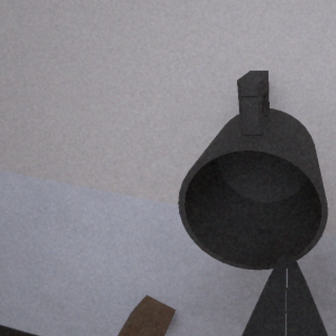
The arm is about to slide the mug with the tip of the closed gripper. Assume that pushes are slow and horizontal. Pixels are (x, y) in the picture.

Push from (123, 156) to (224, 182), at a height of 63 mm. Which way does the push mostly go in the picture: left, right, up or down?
right

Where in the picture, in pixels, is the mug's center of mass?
(261, 170)

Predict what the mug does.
It slides along with almost no turn.
